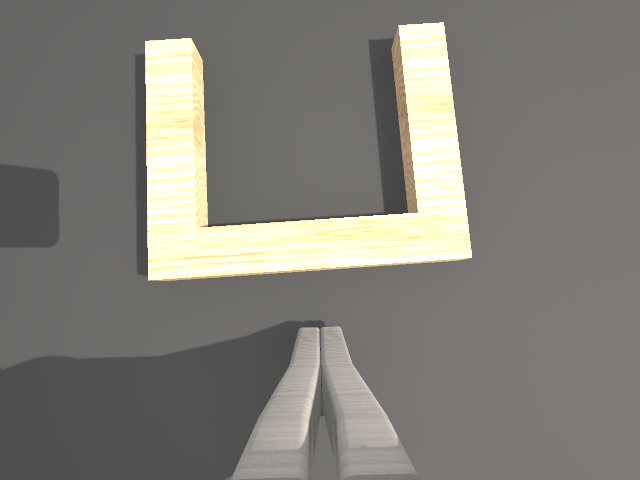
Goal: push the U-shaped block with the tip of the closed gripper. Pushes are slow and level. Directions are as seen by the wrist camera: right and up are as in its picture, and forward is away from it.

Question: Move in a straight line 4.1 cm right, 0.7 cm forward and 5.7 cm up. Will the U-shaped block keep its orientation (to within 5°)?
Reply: No.
